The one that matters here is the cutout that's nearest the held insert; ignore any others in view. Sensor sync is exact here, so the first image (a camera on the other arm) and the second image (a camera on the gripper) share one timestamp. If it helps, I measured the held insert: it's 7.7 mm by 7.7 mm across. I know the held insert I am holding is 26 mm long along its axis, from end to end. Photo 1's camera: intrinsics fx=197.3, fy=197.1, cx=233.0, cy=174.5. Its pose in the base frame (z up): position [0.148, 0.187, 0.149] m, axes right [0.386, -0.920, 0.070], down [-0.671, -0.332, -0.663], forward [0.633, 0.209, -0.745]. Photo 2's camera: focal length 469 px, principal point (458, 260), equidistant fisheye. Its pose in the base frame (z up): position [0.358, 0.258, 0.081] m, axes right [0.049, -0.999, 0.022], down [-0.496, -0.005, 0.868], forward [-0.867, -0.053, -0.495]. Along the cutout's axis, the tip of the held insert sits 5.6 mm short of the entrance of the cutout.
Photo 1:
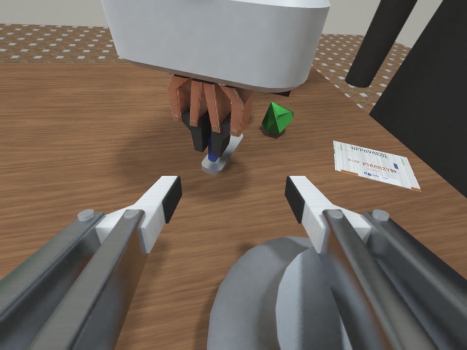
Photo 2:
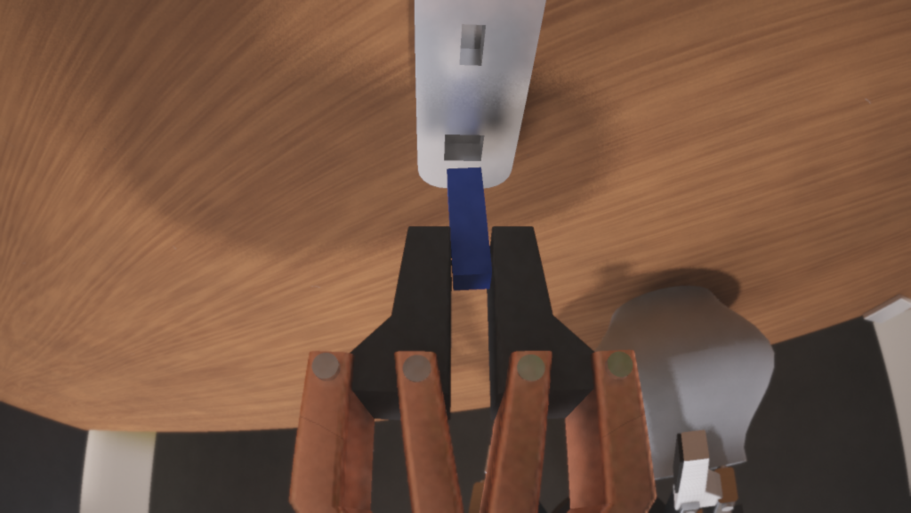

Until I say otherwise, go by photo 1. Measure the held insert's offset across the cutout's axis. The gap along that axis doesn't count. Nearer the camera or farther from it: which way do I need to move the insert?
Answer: Farther from it.

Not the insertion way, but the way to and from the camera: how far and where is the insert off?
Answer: 4 mm too close to the camera

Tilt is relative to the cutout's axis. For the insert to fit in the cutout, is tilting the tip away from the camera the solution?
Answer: No

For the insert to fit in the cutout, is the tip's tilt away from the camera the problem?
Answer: Yes

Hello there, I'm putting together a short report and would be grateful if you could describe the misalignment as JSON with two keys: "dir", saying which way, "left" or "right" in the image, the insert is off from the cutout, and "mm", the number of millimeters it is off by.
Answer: {"dir": "left", "mm": 2}

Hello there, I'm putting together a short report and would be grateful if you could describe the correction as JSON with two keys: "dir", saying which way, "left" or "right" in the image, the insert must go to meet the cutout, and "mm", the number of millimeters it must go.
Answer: {"dir": "right", "mm": 2}
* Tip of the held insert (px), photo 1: (213, 158)
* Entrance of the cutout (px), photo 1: (215, 159)
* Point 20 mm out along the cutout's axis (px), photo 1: (215, 144)
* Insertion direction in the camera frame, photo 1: [-0.07, 0.66, 0.75]
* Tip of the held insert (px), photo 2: (463, 178)
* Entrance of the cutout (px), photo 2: (463, 148)
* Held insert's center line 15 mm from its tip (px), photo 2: (468, 234)
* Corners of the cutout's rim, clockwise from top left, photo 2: (444, 134), (484, 135), (481, 161), (443, 160)
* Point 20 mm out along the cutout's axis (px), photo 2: (466, 219)
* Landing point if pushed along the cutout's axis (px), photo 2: (463, 160)
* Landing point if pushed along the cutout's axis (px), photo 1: (213, 162)

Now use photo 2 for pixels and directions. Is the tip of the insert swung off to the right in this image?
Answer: No.

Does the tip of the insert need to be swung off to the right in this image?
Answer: Yes.

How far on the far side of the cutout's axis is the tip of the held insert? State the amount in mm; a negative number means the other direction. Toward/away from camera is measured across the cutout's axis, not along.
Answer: 4

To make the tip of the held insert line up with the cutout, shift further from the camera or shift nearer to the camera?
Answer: Nearer
